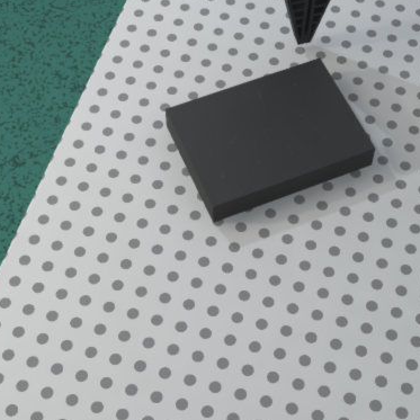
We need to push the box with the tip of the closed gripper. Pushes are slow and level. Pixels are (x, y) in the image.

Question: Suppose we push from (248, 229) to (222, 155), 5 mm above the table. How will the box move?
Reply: It slides, and turns clockwise by about 30° (seen from above).

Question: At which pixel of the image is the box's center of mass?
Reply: (268, 137)
